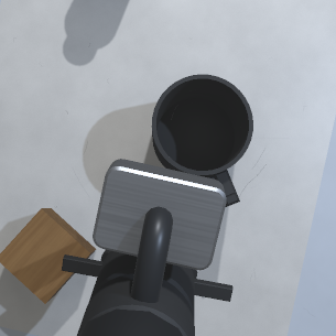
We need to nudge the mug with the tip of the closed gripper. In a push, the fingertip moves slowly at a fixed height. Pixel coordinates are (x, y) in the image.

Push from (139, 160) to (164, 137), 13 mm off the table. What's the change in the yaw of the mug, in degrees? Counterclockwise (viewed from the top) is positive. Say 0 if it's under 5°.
-14
